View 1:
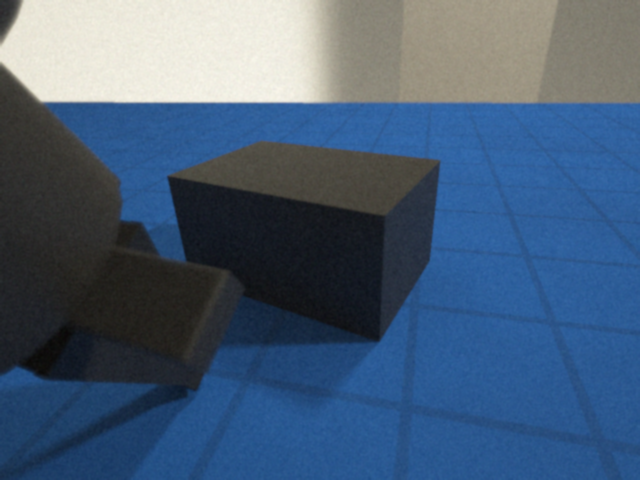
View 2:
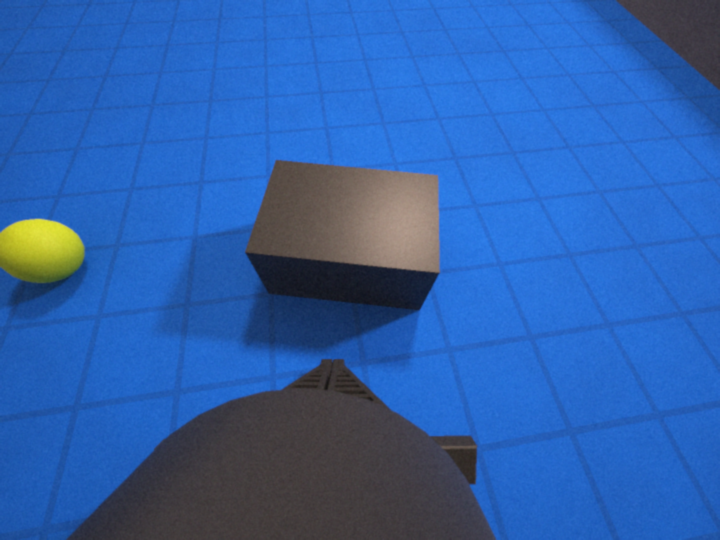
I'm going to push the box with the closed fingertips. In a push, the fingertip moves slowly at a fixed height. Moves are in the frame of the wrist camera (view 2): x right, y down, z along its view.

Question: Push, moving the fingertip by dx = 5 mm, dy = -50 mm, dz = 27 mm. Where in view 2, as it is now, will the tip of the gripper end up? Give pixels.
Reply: (345, 273)

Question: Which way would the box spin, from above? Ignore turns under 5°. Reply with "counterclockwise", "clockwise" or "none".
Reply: none
